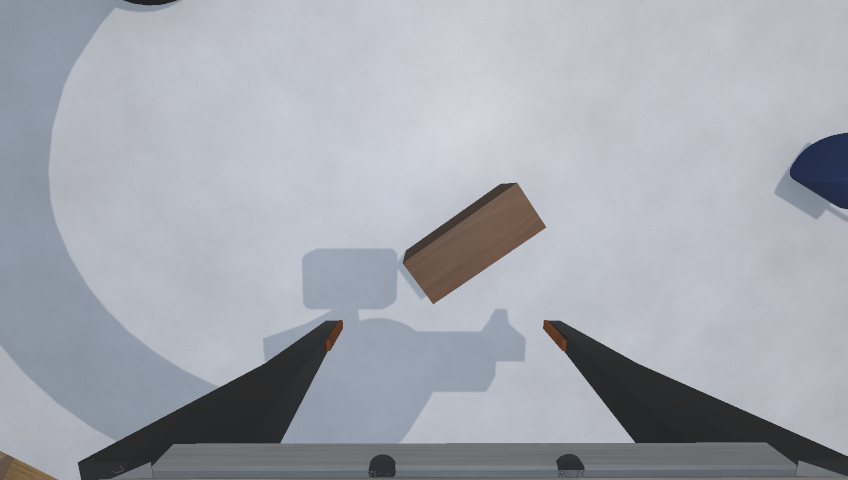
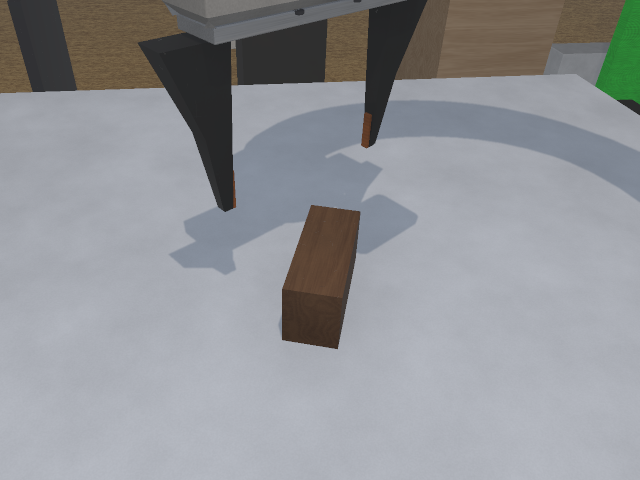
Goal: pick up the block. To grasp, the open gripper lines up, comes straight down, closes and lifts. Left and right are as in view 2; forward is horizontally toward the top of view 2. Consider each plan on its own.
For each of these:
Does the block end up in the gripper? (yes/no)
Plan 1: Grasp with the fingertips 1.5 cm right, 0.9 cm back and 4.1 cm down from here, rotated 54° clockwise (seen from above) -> yes
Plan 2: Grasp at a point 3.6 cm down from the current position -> no
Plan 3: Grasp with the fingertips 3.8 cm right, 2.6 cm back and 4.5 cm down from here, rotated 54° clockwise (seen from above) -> yes
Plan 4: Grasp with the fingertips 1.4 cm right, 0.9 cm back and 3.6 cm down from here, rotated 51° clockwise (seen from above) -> yes
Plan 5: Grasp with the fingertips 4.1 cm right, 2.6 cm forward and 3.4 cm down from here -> no
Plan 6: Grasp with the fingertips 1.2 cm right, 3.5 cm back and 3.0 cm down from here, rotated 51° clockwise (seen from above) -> yes
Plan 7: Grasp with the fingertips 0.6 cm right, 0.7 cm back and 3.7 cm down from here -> no
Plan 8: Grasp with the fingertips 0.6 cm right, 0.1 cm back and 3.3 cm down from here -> no
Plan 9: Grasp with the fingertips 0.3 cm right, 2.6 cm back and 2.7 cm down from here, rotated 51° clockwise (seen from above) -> yes
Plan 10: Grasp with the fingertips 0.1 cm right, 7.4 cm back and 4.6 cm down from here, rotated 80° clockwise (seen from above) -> no
